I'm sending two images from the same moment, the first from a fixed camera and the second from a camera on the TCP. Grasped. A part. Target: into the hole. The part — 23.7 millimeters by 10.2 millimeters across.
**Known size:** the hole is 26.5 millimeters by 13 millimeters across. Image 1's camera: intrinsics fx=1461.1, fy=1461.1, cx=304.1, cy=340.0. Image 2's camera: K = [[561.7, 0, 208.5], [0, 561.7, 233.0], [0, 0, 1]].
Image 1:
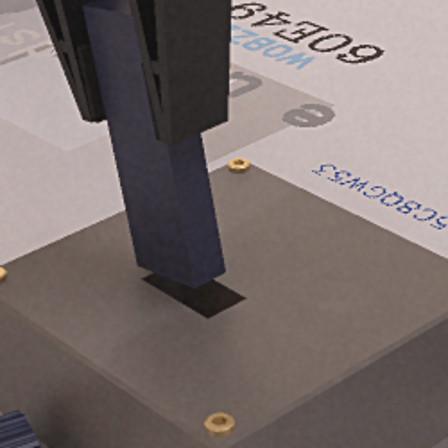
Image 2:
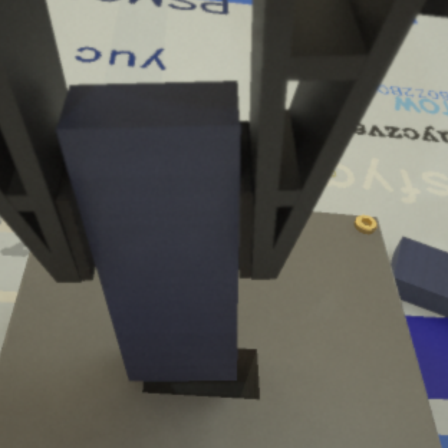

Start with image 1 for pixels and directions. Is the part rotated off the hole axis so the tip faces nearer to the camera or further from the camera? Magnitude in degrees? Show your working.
If it were straight, the part would be seen about 59° from end-on
It's seen about 65° from end-on
Its top leans 65 - 59 = 6° further from the camera, so its tip points nearer to the camera
Final answer: 6° nearer
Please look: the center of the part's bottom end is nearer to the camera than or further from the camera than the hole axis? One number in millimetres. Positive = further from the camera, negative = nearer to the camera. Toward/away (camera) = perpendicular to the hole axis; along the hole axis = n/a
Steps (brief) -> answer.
Image 1: tip at [181, 269], hole at [193, 288]
Image 2: tip at [183, 360], hole at [202, 370]
Let g be the gap along the axis, d the offset away from image 1's camera, and s the offset to the right in image 1
s ≈ -2.7 mm
In image 1 it looks 5.2 mm out along the axis: 0.85 g + 0.53 d = 5.2
In image 2 it looks -4.6 mm across the axis (right is positive): -0.89 d + 0.45 s = -4.6
Solving: g = 3.7 mm, d = 3.8 mm
Final answer: 3.8
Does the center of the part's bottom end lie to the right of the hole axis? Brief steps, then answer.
Tip at [181, 269], hole at [193, 288]
Gap along the axis ≈ 3.8 mm
Pushed straight in, it lands at [182, 281]
Its miss has a component of 10.6 px to the left
Scale that way ≈ 3.93 px/mm
Offset = 10.6 / 3.93 = 2.7 mm
Final answer: no
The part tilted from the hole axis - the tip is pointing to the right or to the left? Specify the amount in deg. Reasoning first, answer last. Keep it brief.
Tip at [181, 269]
50 mm back along its center line: [144, 81]
If it were straight, that would be at [166, 87]
The difference has a component of 21.2 px to the left
At about 4.24 px/mm, that's 21.2 / 4.24 = 5.0 mm
Its top leans asin(5.0 / 50) = 6° that way, so its tip points to the right
Final answer: 6° right
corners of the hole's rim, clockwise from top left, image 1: [140, 279], [179, 260], [247, 298], [207, 318]
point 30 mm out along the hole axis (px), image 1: [185, 184]
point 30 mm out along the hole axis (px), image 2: [219, 292]
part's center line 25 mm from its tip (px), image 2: [175, 294]
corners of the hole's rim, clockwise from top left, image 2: [146, 341], [257, 349], [260, 399], [142, 392]
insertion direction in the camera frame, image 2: [-0.12, 0.67, 0.73]
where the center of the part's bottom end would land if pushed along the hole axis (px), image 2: [182, 368]
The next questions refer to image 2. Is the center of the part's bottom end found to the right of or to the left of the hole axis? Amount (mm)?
4.6 mm left
